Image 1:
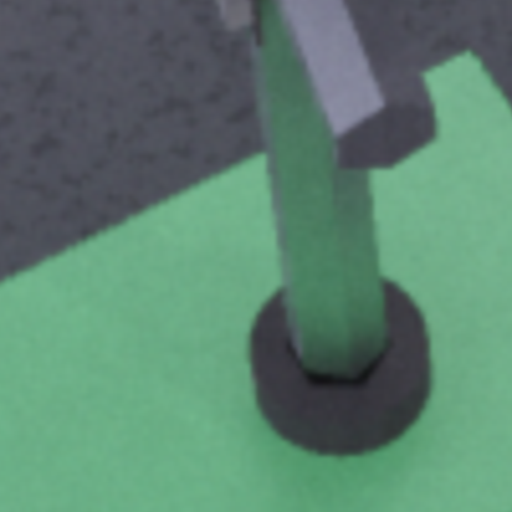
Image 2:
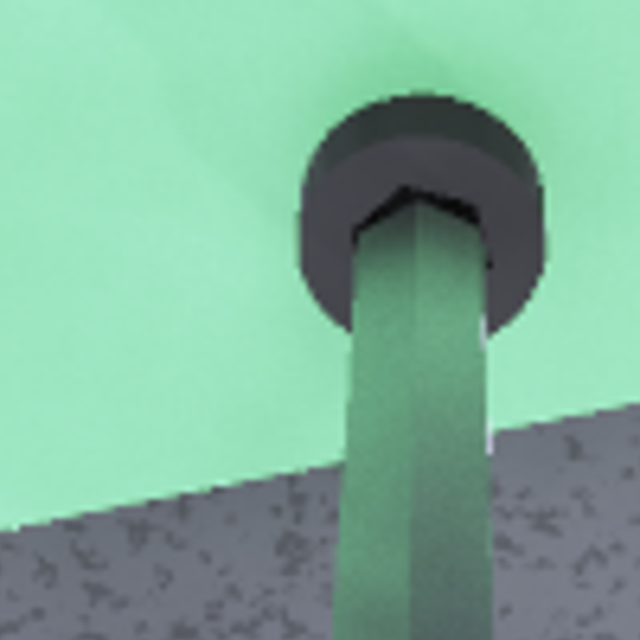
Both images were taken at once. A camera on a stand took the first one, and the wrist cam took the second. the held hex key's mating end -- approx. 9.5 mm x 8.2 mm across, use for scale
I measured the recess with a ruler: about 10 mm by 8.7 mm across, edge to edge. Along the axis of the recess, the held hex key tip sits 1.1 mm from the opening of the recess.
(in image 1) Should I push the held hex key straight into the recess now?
No. Twist the held hex key 11° anticlockwise, as seen from its back end. Then push it straight in.
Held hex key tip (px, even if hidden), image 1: (338, 339)
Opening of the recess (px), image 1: (338, 345)
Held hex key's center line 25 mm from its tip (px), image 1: (322, 201)
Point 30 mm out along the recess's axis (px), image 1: (319, 178)
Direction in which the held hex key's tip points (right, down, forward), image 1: [0.00, 0.44, 0.90]
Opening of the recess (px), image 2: (421, 248)
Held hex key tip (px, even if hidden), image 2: (421, 257)
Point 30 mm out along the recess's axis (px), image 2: (417, 515)
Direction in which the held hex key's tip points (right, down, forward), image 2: [-0.01, -0.56, 0.83]
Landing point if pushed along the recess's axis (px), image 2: (421, 249)
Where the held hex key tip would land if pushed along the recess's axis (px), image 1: (339, 345)
